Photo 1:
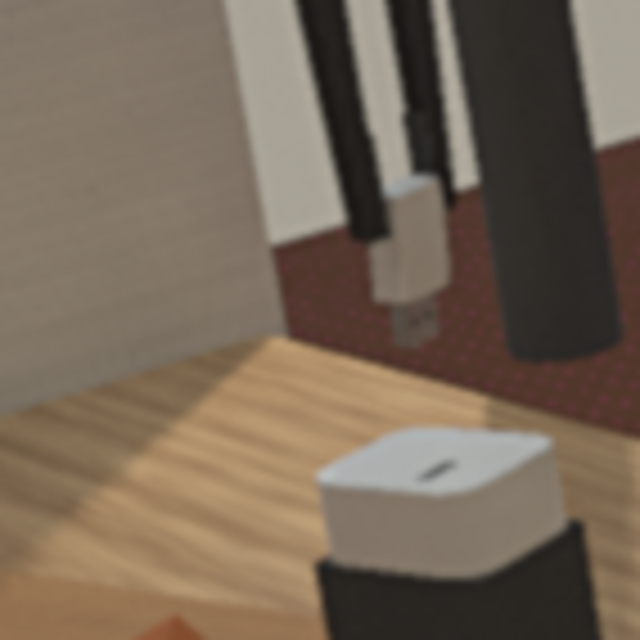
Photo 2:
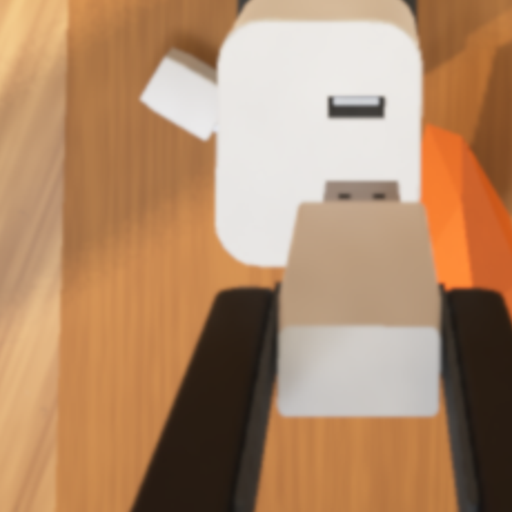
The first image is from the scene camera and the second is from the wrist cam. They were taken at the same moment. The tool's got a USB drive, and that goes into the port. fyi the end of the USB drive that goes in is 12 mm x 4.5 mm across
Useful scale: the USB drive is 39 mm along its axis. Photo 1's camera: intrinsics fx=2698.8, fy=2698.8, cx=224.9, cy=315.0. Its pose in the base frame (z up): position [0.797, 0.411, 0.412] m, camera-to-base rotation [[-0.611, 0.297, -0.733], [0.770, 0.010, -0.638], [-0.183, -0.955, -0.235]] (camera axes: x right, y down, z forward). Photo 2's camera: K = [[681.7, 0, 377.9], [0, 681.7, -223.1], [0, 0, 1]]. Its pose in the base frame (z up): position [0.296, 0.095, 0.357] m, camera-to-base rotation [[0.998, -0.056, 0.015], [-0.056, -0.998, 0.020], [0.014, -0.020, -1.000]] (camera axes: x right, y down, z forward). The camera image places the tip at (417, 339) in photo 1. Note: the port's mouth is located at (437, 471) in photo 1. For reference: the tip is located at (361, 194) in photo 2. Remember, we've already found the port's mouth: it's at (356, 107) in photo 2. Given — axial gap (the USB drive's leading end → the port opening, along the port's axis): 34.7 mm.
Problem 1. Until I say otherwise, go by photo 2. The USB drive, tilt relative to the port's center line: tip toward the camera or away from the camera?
away
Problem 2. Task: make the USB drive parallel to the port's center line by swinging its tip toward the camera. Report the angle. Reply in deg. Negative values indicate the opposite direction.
+6
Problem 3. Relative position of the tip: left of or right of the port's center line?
right
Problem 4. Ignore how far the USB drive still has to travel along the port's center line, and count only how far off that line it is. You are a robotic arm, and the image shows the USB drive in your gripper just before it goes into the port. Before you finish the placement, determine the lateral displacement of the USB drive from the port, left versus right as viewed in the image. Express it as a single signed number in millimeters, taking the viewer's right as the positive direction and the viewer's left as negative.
+1.5 mm
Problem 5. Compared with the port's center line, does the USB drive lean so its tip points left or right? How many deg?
0°
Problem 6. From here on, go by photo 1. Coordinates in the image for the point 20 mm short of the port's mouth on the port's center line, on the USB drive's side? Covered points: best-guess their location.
(424, 394)
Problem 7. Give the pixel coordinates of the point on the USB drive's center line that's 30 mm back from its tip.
(406, 220)
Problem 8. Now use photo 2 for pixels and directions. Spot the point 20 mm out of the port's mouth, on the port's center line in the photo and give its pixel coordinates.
(354, 157)
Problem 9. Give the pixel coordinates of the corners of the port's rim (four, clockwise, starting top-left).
(327, 95), (385, 95), (385, 119), (326, 118)
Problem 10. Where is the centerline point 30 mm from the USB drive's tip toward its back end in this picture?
(359, 317)
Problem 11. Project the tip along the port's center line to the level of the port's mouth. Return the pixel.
(363, 97)
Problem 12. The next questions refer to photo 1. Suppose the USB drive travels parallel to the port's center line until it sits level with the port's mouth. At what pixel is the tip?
(440, 473)
